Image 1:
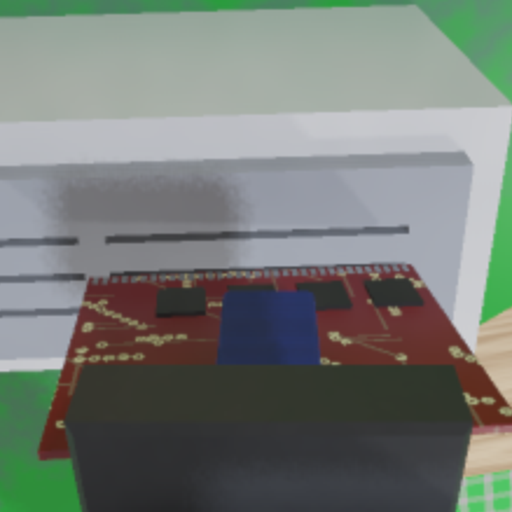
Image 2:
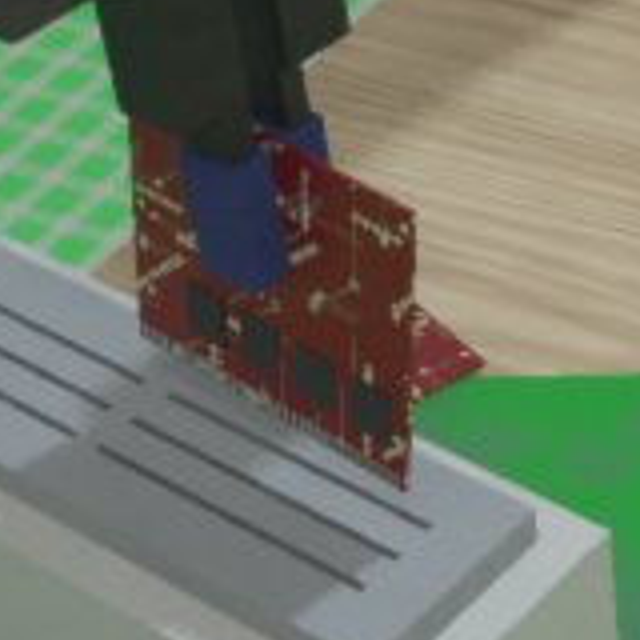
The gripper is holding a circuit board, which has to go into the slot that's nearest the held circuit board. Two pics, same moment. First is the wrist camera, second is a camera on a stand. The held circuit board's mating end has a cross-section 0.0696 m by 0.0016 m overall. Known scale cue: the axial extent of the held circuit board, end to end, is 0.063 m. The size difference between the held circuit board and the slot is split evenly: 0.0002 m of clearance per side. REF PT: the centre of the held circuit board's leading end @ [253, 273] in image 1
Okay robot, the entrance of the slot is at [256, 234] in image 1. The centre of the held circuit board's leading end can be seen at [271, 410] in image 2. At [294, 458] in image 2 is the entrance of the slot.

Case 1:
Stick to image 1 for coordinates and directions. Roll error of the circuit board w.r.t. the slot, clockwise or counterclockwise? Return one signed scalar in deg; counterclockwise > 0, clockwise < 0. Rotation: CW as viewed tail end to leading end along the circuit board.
-1
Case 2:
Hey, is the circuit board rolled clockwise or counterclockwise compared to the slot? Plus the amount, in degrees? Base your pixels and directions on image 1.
clockwise, 1°
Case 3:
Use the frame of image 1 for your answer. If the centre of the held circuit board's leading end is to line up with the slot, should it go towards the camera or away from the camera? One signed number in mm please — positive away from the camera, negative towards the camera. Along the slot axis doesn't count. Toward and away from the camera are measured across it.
-2
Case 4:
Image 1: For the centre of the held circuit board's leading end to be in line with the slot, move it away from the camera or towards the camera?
towards
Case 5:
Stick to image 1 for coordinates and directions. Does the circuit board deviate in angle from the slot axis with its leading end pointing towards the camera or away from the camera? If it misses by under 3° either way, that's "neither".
away
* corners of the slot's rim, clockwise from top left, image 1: [107, 235], [405, 225], [404, 234], [108, 243]
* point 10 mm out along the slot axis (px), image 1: [257, 254]
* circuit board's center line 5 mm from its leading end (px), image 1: [254, 282]
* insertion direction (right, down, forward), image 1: [-0.03, -0.57, 0.82]
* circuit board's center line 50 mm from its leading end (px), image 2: [266, 195]
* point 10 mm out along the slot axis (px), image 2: [287, 420]
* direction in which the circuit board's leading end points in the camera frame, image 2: [-0.11, 0.81, 0.57]
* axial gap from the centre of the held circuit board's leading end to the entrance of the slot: 14 mm
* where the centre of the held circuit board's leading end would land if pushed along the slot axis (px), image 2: [281, 463]
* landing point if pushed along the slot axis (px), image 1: [252, 244]
